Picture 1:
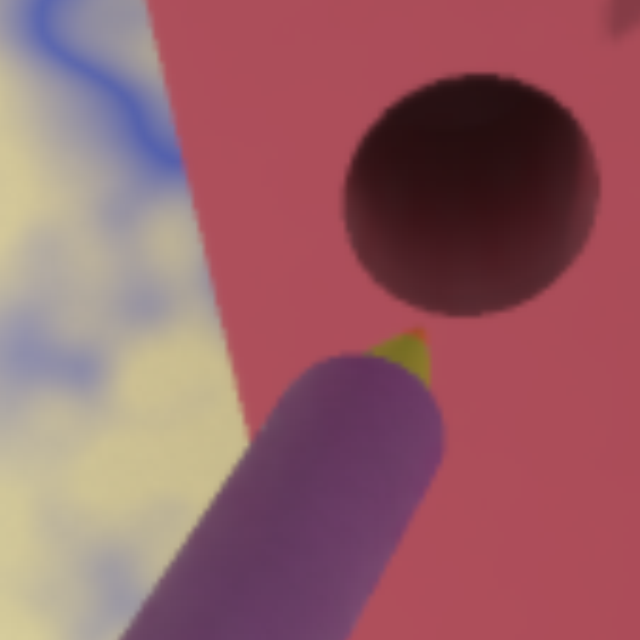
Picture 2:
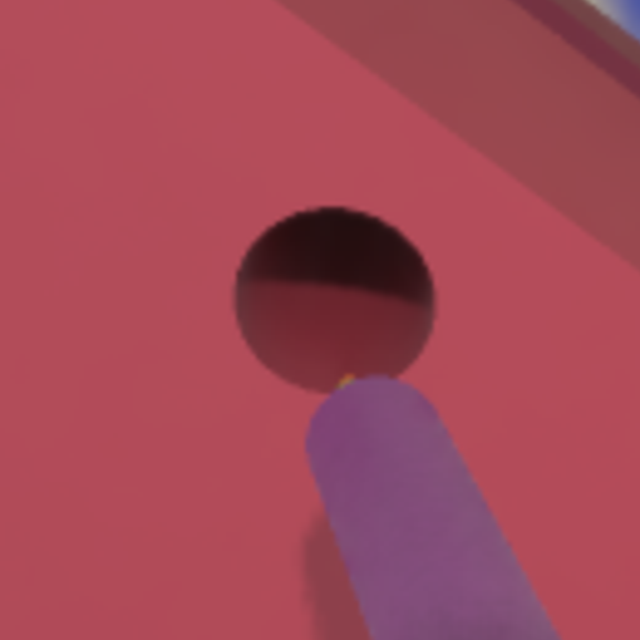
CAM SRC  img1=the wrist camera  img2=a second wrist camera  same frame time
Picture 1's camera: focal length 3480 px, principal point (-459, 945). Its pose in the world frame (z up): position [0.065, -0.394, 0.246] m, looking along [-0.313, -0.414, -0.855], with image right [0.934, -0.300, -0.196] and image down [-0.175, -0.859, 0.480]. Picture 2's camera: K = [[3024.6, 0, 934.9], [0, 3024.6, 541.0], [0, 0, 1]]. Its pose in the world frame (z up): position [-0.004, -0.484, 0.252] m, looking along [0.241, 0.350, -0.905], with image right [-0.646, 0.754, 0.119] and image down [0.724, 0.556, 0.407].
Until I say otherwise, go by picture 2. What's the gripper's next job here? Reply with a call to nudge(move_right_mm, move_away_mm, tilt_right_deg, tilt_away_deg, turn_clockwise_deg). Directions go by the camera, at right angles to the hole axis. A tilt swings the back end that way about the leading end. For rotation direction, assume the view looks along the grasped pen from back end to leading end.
nudge(-1.7, 2.6, -8, 9, 0)
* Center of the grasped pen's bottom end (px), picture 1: (419, 333)
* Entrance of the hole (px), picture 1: (470, 197)
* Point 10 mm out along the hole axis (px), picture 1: (476, 255)
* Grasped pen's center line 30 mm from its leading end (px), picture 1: (283, 561)
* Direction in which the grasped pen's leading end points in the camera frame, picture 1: [0.39, -0.46, 0.80]
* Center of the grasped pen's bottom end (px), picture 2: (348, 382)
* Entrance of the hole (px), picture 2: (335, 302)
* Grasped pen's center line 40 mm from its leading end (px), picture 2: (435, 577)
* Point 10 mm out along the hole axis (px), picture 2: (326, 354)
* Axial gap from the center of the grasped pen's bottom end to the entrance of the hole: 20.9 mm
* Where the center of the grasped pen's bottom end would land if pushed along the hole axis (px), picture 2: (366, 270)
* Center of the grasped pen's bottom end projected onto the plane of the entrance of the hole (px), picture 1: (411, 206)
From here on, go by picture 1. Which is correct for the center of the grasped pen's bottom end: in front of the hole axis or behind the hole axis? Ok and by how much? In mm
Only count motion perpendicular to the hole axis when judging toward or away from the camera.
Behind, 0.1 mm
